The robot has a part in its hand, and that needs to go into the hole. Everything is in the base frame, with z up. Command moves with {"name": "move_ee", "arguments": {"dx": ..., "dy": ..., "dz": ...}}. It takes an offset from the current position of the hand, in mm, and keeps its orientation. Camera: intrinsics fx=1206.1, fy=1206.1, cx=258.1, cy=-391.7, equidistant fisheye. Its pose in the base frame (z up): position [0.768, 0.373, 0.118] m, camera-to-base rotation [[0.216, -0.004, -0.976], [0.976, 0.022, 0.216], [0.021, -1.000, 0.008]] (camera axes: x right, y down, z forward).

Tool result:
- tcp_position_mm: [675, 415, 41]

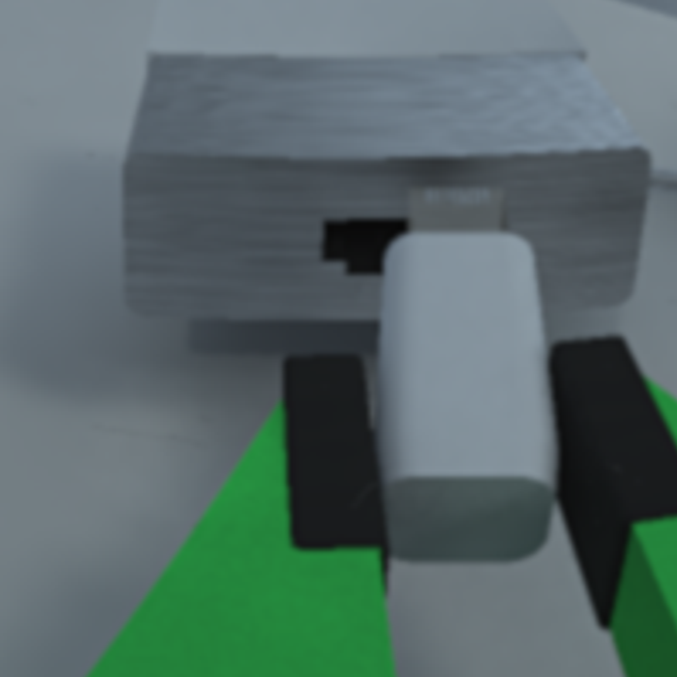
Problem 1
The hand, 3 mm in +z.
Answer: {"name": "move_ee", "arguments": {"dx": 0, "dy": 0, "dz": 3}}
